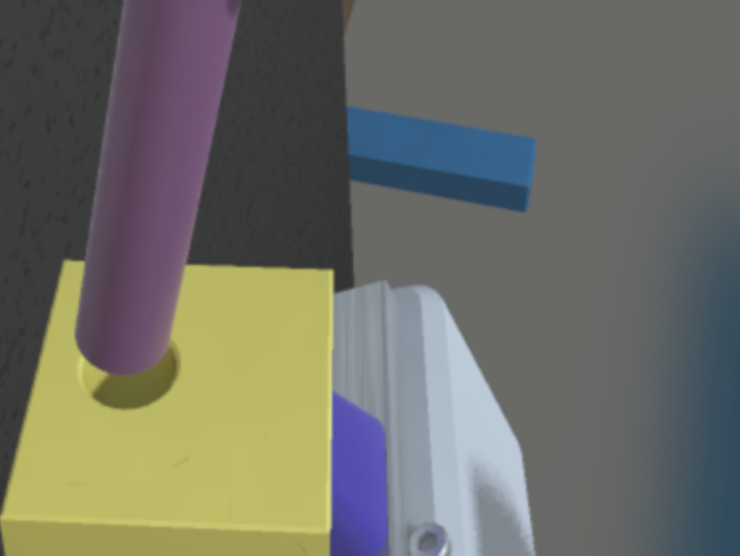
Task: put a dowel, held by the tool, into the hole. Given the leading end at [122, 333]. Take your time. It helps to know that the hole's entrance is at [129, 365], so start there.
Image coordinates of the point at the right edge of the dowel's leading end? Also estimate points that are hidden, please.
[169, 331]
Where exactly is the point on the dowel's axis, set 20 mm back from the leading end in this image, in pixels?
[156, 145]
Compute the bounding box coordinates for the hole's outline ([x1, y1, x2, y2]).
[81, 327, 176, 406]
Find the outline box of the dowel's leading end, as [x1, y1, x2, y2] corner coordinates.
[74, 293, 169, 375]
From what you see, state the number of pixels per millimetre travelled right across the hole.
11.8
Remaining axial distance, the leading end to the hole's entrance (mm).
13 mm
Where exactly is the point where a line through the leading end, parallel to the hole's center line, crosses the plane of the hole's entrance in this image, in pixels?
[131, 441]
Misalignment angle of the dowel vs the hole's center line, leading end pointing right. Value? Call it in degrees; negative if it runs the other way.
-9.5
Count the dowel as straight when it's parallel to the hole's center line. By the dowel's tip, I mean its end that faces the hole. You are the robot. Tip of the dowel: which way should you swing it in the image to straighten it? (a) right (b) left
a
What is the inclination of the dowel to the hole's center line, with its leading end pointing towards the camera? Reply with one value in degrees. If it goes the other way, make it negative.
-4.4
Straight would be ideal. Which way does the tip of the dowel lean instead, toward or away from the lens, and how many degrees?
Away from the lens, 4.4°
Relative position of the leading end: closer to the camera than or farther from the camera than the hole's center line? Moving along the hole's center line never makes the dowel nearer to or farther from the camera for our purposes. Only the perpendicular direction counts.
Closer
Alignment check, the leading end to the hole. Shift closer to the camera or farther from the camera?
Farther
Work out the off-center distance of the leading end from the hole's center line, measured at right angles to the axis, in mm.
7
